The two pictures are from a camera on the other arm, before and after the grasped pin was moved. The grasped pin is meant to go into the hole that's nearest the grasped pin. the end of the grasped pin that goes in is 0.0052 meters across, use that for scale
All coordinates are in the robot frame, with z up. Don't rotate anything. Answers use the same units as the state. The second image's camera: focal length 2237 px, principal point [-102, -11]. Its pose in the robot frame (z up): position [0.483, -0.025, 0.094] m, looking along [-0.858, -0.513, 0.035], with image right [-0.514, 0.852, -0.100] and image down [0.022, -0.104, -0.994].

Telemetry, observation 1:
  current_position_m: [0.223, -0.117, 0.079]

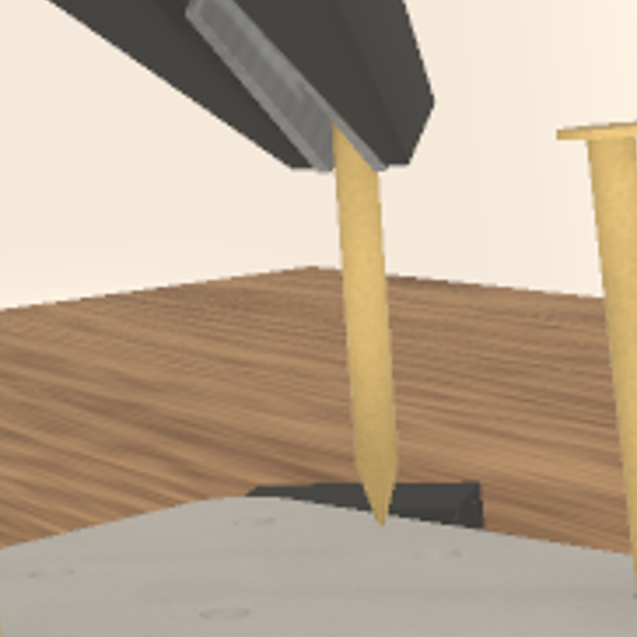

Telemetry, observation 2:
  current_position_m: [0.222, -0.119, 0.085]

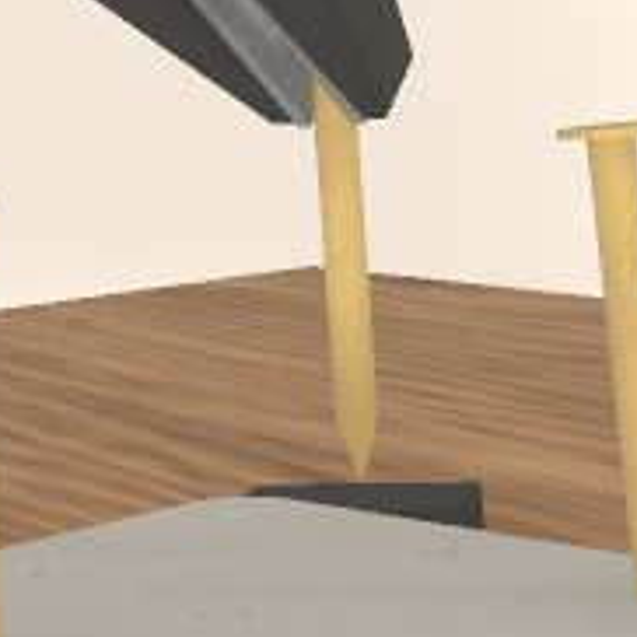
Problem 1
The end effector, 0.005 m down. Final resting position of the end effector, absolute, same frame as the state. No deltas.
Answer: [0.222, -0.119, 0.080]
